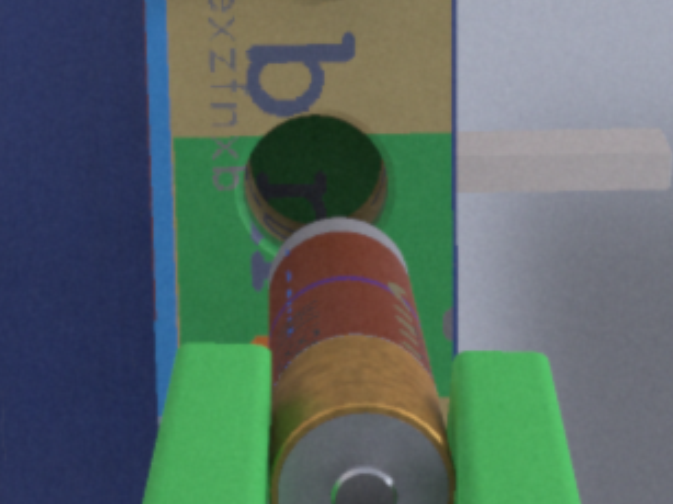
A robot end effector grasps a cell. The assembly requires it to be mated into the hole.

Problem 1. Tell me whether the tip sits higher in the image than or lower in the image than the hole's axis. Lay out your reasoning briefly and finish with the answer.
Tip at [338, 284], hole at [315, 187]
Gap along the axis ≈ 30.2 mm
Pushed straight in, it lands at [335, 231]
Its miss has a component of 43.6 px down in the image
Scale that way ≈ 8.36 px/mm
Offset = 43.6 / 8.36 = 5.2 mm
Answer: lower
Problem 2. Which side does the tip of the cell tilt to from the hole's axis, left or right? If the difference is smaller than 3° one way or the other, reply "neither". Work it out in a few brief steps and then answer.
Tip at [338, 284]
50 mm back along its center line: [363, 492]
If it were straight, that would be at [344, 423]
The difference has a component of 19.3 px right
At about 13.37 px/mm, that's 19.3 / 13.37 = 1.4 mm
Its tail end leans asin(1.4 / 50) = 2° that way, so its tip points left
Answer: neither
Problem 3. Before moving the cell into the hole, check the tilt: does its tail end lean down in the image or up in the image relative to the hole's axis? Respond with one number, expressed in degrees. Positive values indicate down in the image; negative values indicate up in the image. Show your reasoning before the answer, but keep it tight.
Tip at [338, 284]
50 mm back along its center line: [363, 492]
If it were straight, that would be at [344, 423]
The difference has a component of 70.5 px down in the image
At about 12.84 px/mm, that's 70.5 / 12.84 = 5.5 mm
Its tail end leans asin(5.5 / 50) = 6° that way, so its tip points up in the image
Answer: 6
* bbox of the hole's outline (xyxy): [242, 115, 387, 258]
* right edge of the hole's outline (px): [388, 187]
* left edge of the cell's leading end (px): [268, 284]
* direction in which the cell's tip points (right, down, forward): [-0.02, -0.29, 0.96]
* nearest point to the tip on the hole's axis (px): [314, 233]
